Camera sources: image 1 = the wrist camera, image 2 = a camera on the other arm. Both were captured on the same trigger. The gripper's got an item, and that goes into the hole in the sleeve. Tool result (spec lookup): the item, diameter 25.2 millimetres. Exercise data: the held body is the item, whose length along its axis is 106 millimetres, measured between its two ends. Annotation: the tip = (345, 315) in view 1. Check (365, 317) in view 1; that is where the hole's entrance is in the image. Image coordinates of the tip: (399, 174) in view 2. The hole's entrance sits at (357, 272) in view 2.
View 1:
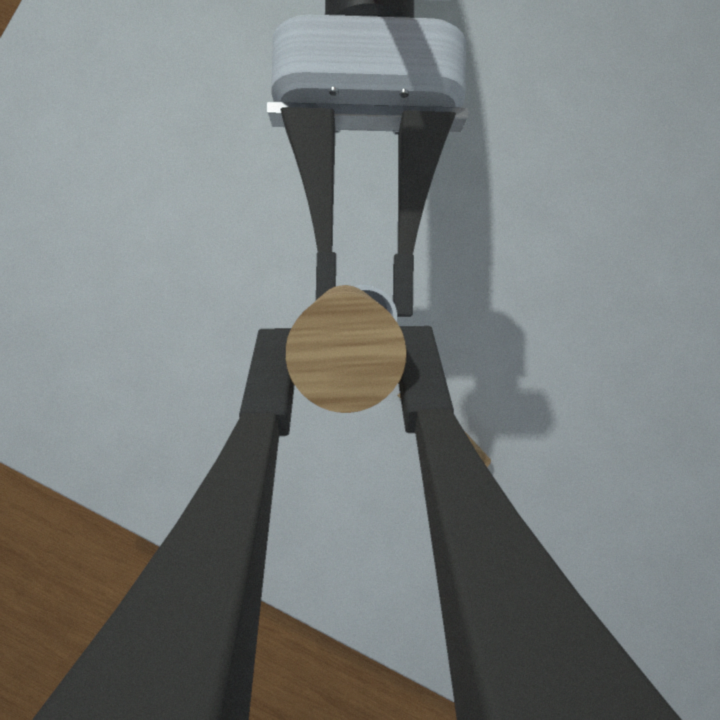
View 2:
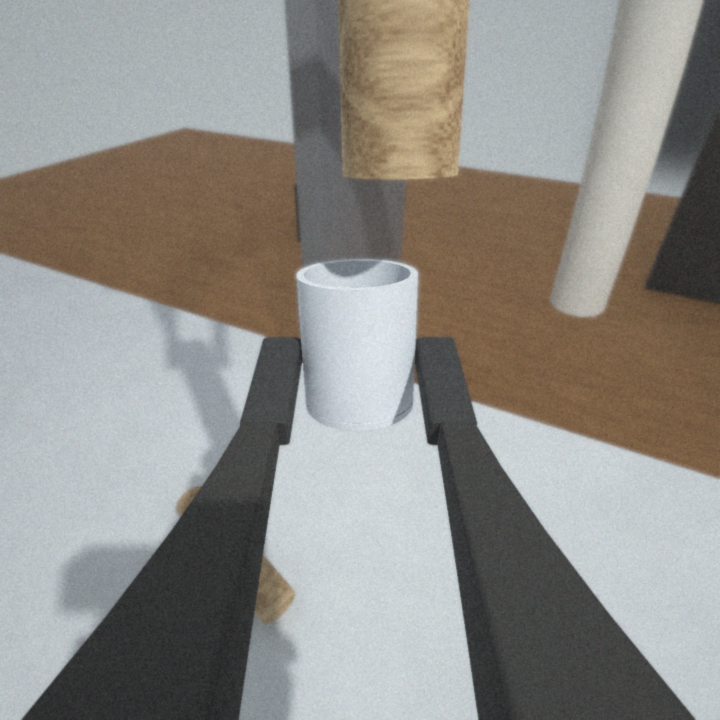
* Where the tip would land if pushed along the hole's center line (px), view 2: (398, 275)
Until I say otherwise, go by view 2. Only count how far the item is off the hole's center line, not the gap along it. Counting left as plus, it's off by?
-10 mm
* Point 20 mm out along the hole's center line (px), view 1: (367, 321)
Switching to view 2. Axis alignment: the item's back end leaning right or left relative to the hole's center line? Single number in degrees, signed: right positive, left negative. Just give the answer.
0.0
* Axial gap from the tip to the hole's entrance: 22 mm
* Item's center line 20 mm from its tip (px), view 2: (402, 68)
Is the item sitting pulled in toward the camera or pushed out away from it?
Pulled in toward the camera, 3 mm.
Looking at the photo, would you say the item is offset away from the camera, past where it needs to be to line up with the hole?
No
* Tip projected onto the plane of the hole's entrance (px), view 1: (345, 311)
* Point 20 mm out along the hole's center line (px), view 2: (355, 186)
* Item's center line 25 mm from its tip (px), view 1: (345, 320)
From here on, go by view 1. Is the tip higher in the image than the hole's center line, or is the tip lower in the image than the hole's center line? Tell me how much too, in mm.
3 mm higher
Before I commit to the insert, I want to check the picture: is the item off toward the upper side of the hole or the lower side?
It's off toward the upper side in the picture.
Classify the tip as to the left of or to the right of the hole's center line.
Left
